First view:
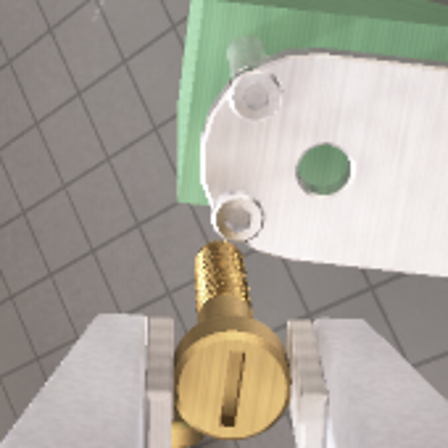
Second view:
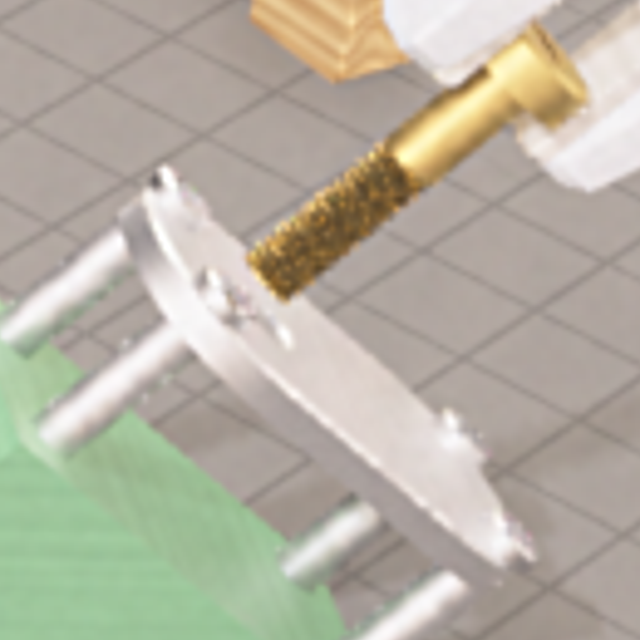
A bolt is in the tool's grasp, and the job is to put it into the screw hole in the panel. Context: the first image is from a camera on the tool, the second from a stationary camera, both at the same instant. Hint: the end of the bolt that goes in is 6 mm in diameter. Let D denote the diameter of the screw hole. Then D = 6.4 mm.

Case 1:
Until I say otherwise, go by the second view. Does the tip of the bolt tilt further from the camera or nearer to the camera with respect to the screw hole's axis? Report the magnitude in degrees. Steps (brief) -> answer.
If it were straight, the bolt would be seen about 78° from end-on
It's seen about 79° from end-on
Its rear end leans 79 - 78 = 1° further from the camera, so its tip points nearer to the camera
Final answer: 1° nearer
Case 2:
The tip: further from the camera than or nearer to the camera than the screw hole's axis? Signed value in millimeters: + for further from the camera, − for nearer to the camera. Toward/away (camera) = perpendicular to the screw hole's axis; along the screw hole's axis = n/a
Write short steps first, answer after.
The second view: tip at (265, 280), screw hole at (265, 319)
The first view: tip at (219, 262), screw hole at (325, 171)
Let g be the gap along the axis, d the offset away from the second view's camera, and s the offset downward in the second view
s ≈ -2.6 mm
In the second view it looks 2.1 mm out along the axis: 0.98 g + 0.21 d = 2.1
In the first view it looks -15.2 mm across the axis (right is positive): 0.89 d + 0.45 s = -15.2
Solving: g = 5.5 mm, d = -15.8 mm
Final answer: -15.8
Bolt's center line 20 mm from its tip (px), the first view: (226, 335)
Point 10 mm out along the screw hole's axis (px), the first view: (335, 200)
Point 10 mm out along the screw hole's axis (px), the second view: (352, 249)
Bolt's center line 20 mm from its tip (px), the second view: (443, 134)
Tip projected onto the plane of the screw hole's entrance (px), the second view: (216, 320)
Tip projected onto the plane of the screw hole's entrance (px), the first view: (217, 244)
